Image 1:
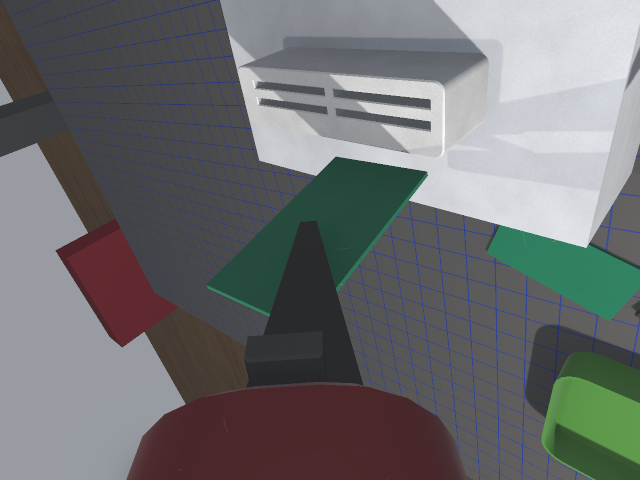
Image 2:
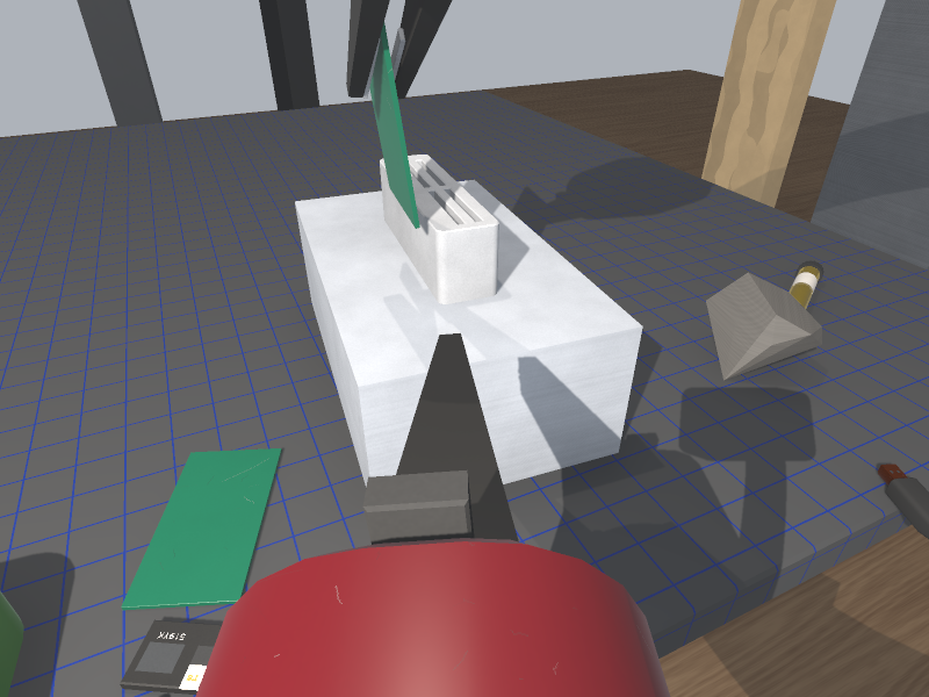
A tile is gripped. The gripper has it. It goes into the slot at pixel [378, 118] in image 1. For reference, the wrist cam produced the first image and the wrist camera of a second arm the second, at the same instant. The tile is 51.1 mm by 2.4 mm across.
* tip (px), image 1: (379, 165)
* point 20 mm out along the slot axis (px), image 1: (352, 135)
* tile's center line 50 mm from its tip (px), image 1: (321, 229)
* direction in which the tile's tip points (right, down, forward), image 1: [0.56, -0.64, 0.53]
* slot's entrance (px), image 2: (445, 205)
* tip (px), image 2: (404, 207)
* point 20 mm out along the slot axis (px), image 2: (444, 168)
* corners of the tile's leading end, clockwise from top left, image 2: (389, 188), (393, 187), (420, 227), (415, 229)
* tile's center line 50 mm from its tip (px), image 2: (385, 110)
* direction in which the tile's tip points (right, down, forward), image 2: [0.10, 0.75, 0.65]
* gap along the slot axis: 2 mm
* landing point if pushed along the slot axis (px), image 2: (404, 211)
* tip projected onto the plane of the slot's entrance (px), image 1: (381, 163)

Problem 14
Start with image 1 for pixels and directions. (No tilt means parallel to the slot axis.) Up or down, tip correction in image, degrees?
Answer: Down 9°

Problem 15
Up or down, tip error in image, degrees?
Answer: Up 9°

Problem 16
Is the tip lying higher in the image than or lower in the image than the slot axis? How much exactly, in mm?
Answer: lower, 18 mm

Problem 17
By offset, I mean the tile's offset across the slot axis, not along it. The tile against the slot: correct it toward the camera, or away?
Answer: toward the camera

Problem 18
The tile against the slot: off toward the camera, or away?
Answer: away

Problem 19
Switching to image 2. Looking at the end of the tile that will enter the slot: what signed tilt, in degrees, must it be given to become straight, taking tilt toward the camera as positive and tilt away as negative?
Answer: 6°
